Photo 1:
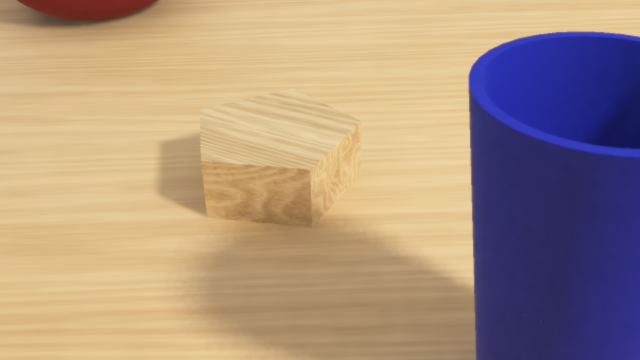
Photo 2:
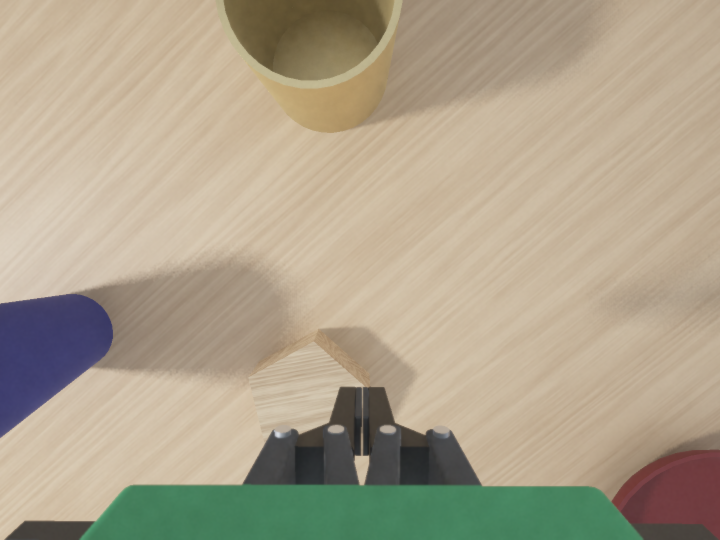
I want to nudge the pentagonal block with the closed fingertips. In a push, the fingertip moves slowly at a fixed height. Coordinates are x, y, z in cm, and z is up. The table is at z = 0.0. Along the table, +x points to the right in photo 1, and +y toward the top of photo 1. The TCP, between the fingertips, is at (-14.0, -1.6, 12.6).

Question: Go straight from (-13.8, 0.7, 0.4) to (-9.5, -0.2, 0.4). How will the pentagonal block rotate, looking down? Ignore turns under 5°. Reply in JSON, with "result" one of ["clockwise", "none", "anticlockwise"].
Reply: {"result": "none"}

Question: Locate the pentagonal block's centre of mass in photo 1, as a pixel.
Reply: (274, 155)
